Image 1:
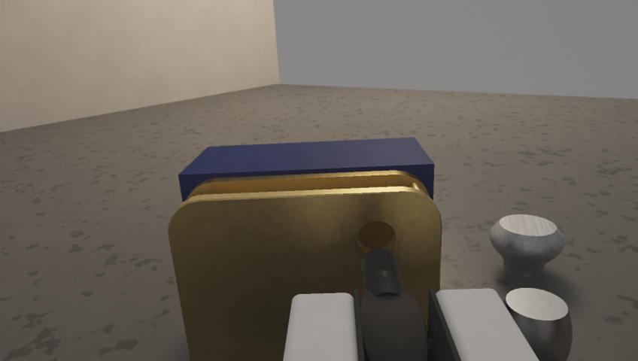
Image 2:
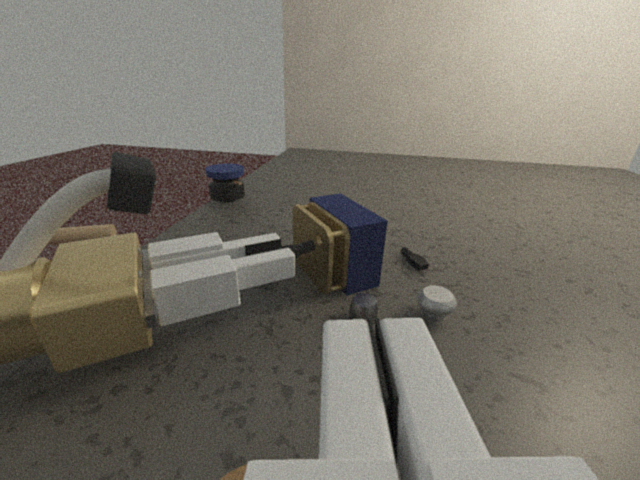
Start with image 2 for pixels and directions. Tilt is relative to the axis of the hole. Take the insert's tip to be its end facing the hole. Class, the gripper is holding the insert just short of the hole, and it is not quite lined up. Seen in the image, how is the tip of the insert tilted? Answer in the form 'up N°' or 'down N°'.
up 7°
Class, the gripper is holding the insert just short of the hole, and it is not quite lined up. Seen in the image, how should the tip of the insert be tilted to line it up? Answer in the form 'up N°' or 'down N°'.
down 7°
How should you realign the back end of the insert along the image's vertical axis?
Tilt it up
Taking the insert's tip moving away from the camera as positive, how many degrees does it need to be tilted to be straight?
3°
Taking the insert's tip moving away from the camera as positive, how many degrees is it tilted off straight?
-3°
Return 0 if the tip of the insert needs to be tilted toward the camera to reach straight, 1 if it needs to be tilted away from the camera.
1
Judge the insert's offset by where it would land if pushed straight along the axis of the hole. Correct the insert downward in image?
No
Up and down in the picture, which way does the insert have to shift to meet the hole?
Up
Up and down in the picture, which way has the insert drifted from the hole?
Down
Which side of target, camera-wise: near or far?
Far.
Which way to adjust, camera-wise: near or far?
Near.
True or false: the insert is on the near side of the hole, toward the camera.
False
